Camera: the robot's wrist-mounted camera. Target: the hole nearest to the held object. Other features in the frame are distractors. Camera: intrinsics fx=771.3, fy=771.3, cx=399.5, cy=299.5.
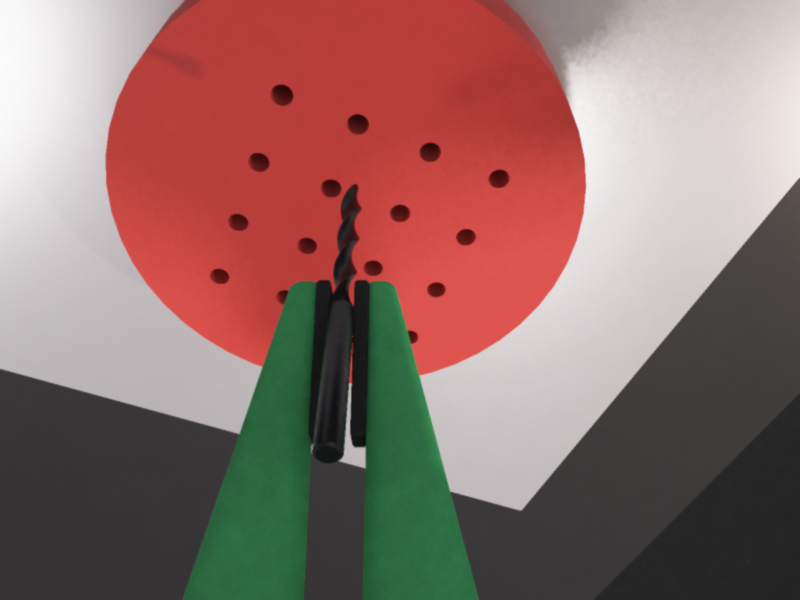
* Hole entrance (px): (357, 124)
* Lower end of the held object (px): (352, 192)
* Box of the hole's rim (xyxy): [346, 114, 368, 134]
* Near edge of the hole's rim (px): (358, 114)
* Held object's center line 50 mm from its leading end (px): (336, 368)
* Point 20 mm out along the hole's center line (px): (353, 168)
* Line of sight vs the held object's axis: 30°
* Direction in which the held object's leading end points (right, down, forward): [0.00, -0.61, 0.79]
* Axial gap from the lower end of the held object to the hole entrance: 24.5 mm
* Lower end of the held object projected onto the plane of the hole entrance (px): (358, 136)
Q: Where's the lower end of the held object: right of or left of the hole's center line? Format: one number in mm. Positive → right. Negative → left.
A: 0.3
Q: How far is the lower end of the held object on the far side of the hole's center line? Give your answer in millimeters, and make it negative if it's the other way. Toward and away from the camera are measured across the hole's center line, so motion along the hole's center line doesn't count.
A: 2.8
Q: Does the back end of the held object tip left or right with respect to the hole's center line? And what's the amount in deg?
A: 0°
